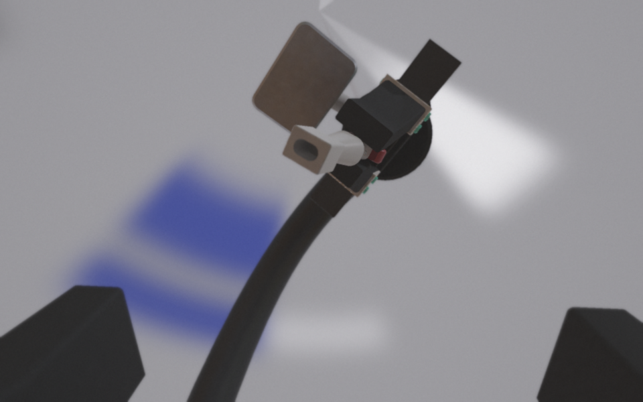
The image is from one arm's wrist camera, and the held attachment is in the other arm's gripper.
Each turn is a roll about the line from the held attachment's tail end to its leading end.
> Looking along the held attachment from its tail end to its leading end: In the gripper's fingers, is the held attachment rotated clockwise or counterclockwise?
clockwise
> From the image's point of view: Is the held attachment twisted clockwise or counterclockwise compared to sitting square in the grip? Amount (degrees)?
counterclockwise, 11 degrees
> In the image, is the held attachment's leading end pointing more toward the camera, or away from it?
toward
